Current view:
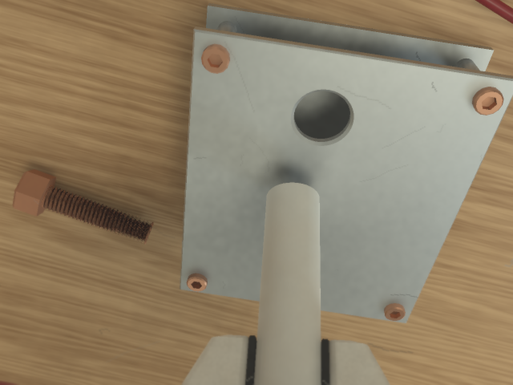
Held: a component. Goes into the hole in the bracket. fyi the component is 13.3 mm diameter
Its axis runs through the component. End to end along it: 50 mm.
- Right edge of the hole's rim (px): [350, 118]
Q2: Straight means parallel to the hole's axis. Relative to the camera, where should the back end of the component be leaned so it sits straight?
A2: Toward the camera
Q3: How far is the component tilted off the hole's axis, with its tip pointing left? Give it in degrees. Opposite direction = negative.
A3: -0.7
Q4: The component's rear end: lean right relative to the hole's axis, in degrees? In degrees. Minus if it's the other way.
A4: -0.7
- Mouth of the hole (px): [322, 118]
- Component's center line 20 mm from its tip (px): [290, 270]
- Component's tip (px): [292, 198]
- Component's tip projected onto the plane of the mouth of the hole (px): [293, 183]
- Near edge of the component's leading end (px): [292, 182]
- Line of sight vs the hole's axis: 27.1°
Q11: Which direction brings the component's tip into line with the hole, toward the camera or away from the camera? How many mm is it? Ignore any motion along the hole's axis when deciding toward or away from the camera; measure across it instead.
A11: 18.7 mm toward
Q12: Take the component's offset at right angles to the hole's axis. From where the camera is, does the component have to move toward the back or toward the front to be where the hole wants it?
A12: front
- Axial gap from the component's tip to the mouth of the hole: 6.5 mm
